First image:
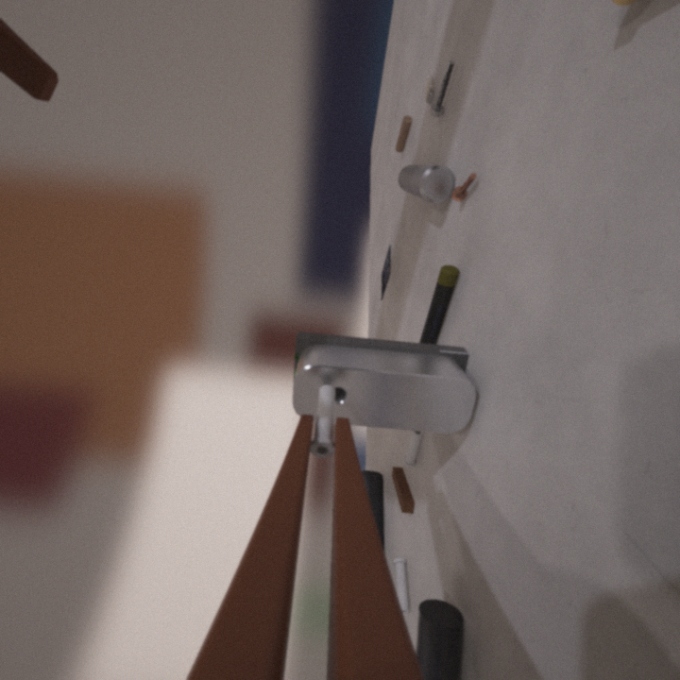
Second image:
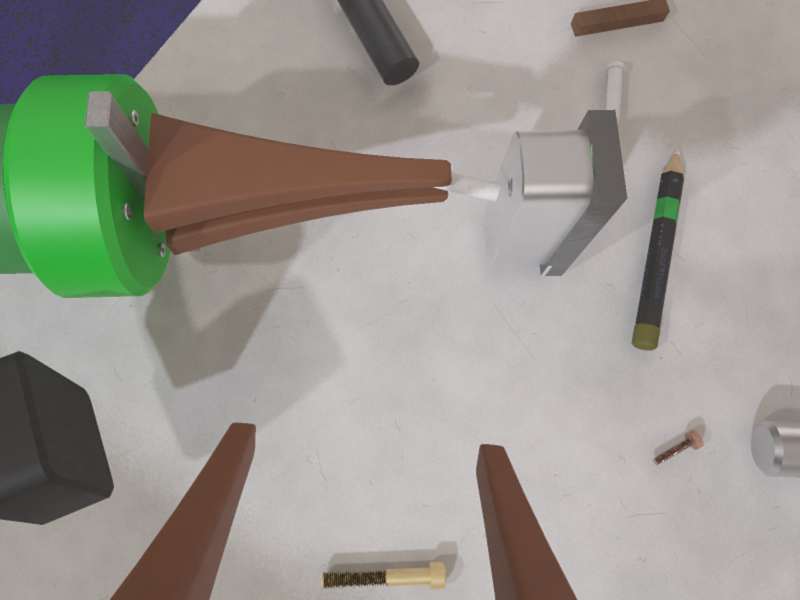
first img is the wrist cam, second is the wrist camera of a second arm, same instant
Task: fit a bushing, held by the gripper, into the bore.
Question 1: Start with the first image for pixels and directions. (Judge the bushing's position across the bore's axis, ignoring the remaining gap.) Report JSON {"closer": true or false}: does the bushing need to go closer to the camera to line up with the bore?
{"closer": false}

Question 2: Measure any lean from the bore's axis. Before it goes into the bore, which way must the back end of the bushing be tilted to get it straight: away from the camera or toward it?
The back end must be tilted 16° toward the camera.

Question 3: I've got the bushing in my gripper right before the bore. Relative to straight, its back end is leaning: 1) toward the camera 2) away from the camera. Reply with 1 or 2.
2

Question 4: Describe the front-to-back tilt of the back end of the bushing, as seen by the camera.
Leaning away from the camera

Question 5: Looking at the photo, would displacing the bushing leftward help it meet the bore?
No

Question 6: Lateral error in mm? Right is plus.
-4.4 mm
